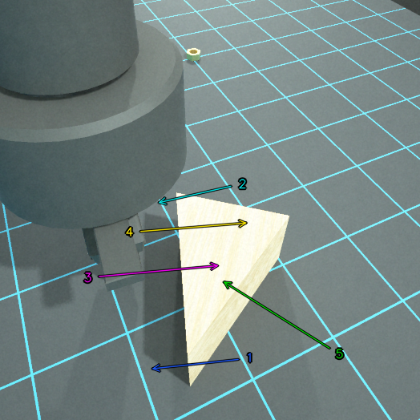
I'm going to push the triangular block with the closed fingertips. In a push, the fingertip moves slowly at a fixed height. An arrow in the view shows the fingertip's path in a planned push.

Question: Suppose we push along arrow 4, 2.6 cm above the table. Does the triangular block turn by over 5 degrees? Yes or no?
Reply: Yes

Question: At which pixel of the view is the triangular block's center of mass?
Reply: [218, 266]
